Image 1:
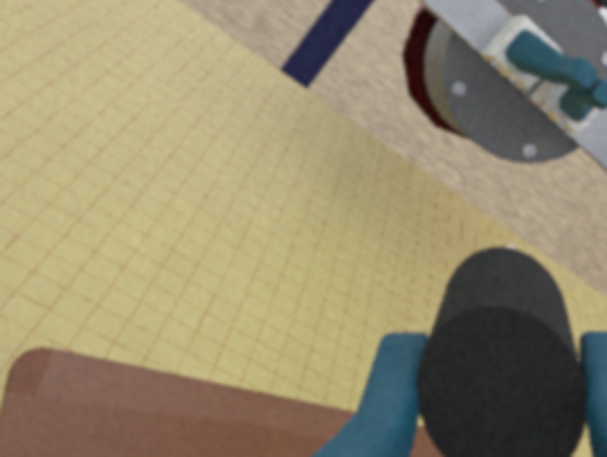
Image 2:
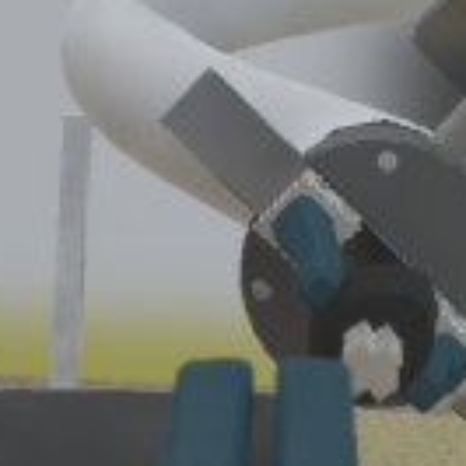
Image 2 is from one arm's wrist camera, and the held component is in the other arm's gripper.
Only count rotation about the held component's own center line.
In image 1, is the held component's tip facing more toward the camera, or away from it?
away

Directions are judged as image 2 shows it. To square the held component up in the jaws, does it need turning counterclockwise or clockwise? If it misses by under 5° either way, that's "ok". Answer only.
counterclockwise
